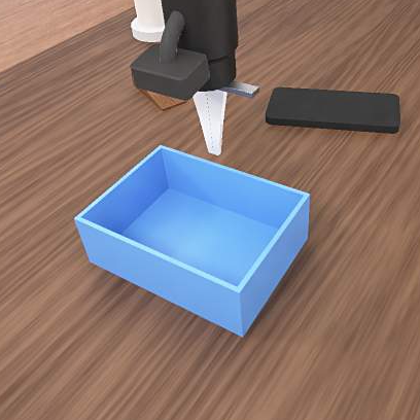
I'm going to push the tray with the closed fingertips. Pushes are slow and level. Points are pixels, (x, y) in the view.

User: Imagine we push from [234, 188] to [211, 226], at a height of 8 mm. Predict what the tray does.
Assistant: It slides along with almost no turn.
